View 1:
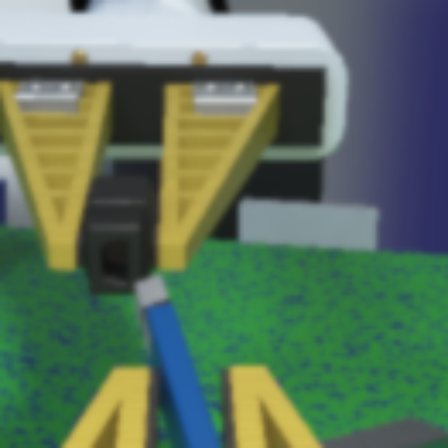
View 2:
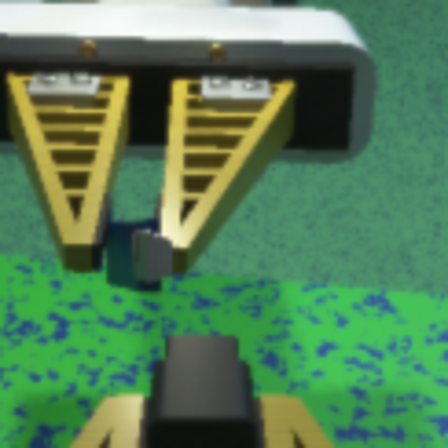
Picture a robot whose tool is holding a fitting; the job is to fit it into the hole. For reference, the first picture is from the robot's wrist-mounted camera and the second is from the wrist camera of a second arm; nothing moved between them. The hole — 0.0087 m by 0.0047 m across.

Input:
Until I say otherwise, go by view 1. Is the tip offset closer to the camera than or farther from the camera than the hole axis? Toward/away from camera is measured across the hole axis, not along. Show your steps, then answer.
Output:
View 1: tip at (147, 293), hole at (114, 261)
View 2: tip at (159, 257), hole at (201, 378)
Let g be the gap along the axis, d the offset away from view 1's camera, and s the offset to the right in view 1
s ≈ 6.0 mm
In view 1 it looks 4.2 mm out along the axis: 0.41 g + 0.91 d - 0.04 s = 4.2
In view 2 it looks 19.2 mm out along the axis: 0.5 g - 0.86 d - 0.09 s = 19.2
Solving: g = 27.0 mm, d = -7.3 mm
So: Closer
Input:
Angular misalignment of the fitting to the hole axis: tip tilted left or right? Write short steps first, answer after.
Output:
Tip at (147, 293)
20 mm back along its center line: (179, 395)
If it were straight, that would be at (142, 357)
The difference has a component of 41.5 px right
At about 7.18 px/mm, that's 41.5 / 7.18 = 5.8 mm
Its tail end leans asin(5.8 / 20) = 17° that way, so its tip points left
So: Left
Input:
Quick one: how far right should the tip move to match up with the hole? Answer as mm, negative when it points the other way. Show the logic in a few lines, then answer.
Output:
Tip at (147, 293), hole at (114, 261)
Gap along the axis ≈ 26.9 mm
Pushed straight in, it lands at (152, 228)
Its miss has a component of 33.2 px right
Scale that way ≈ 5.55 px/mm
Offset = 33.2 / 5.55 = 6.0 mm
So: -6.0
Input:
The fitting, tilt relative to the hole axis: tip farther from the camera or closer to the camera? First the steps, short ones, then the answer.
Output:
Tip at (147, 293)
20 mm back along its center line: (179, 395)
If it were straight, that would be at (142, 357)
The difference has a component of 42.3 px farther from the camera
At about 6.26 px/mm, that's 42.3 / 6.26 = 6.8 mm
Its tail end leans asin(6.8 / 20) = 20° that way, so its tip points closer to the camera
So: Closer
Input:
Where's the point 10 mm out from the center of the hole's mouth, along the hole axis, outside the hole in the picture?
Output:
(111, 285)
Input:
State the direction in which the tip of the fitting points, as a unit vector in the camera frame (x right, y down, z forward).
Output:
[-0.26, -0.65, 0.71]
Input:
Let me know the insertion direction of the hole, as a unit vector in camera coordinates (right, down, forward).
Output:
[-0.01, -0.34, 0.94]
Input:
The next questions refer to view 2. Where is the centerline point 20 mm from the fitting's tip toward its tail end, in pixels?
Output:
(135, 254)
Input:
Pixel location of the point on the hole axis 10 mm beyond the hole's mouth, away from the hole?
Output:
(201, 344)
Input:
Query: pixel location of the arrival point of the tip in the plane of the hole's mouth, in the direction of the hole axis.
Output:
(152, 335)
